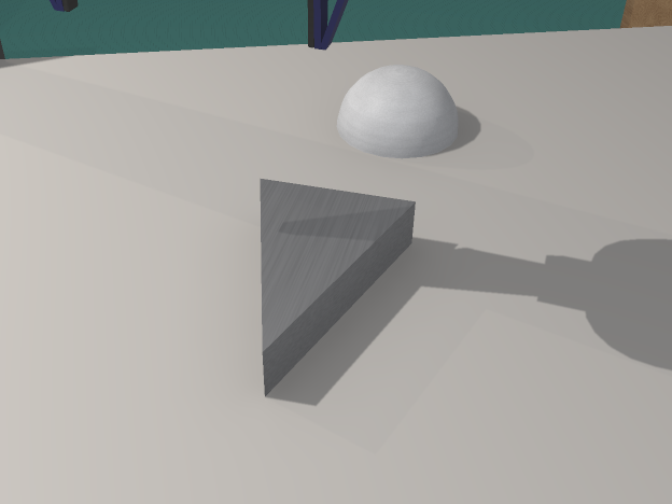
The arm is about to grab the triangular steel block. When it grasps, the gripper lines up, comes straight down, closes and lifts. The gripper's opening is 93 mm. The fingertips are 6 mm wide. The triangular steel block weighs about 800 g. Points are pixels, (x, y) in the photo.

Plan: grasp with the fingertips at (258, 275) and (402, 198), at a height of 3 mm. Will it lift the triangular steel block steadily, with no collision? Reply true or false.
false
